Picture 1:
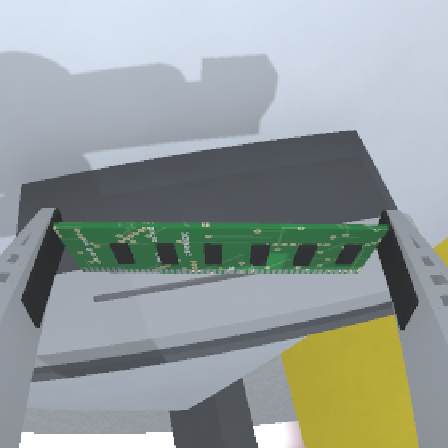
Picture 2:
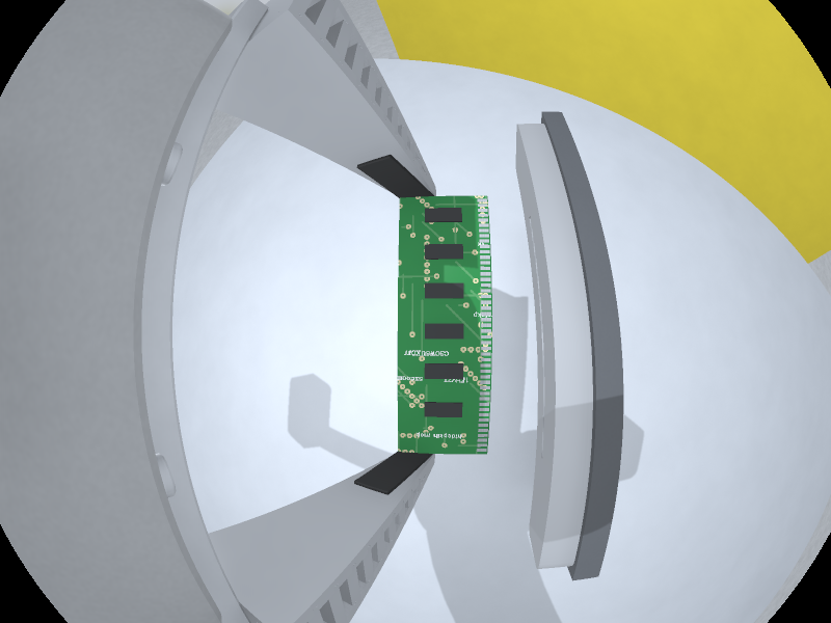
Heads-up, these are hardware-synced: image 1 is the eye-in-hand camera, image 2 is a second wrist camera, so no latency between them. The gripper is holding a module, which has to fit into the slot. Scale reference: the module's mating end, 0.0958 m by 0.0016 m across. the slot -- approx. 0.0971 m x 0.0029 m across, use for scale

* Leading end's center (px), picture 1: (220, 271)
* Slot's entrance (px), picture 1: (216, 278)
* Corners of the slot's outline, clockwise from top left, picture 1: (96, 295), (331, 253), (333, 259), (97, 302)
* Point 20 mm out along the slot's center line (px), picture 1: (214, 250)
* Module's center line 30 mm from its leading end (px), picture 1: (220, 230)
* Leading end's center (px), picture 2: (492, 324)
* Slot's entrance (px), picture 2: (542, 328)
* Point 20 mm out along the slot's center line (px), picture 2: (490, 330)
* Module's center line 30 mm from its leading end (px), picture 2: (406, 324)
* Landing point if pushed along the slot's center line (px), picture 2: (545, 323)
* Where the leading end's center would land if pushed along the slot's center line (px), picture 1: (222, 296)
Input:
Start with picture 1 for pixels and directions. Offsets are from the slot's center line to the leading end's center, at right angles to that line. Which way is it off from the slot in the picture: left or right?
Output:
Right
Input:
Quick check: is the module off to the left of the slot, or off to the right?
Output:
It's off to the right.
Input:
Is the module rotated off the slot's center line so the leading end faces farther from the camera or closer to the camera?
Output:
Farther
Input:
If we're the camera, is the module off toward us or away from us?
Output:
toward us
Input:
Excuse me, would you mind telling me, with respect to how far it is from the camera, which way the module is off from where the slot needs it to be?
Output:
Too near the camera
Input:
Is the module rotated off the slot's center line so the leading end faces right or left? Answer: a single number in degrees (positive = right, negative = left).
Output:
-1
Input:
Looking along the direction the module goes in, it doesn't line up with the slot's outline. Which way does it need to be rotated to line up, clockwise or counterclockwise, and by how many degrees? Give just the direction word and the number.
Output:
counterclockwise 11
